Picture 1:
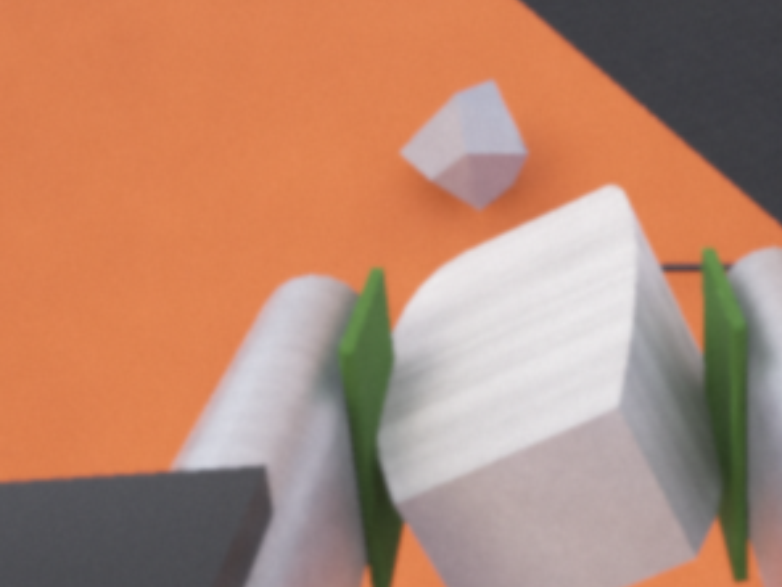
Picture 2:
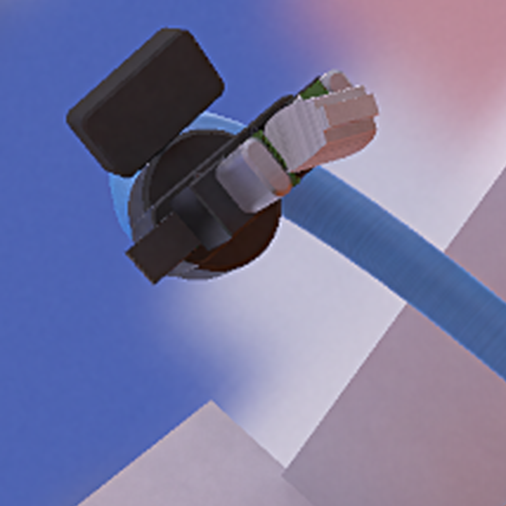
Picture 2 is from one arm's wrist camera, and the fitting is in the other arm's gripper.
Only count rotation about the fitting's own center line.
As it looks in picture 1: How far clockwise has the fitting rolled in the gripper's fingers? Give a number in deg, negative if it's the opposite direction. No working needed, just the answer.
-22.7
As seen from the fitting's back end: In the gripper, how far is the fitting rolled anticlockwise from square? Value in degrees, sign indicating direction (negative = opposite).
+22.7
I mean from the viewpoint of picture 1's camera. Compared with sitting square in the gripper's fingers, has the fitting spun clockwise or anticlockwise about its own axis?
Anticlockwise
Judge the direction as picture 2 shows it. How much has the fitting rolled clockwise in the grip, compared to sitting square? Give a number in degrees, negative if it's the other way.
+22.7
